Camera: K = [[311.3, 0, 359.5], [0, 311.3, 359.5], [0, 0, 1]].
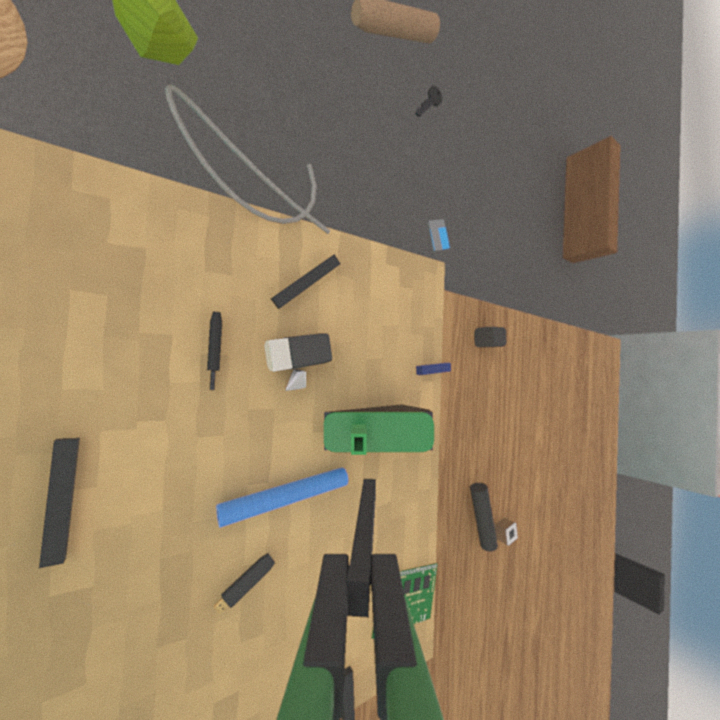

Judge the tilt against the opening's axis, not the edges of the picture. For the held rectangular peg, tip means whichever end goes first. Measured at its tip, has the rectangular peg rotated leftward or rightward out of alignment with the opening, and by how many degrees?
Rightward, 5°

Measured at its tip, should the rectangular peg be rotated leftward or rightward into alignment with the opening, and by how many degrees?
Leftward, 5°

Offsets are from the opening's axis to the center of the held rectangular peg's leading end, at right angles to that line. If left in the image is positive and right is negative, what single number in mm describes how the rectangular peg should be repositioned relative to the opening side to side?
+5.6 mm

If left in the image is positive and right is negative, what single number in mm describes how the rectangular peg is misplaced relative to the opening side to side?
-5.6 mm

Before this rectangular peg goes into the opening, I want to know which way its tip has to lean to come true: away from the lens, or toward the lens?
Away from the lens

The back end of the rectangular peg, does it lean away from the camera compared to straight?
Yes

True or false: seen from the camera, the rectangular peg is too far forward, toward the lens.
False

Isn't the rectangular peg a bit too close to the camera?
No

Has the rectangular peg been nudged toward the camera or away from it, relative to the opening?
Away from it
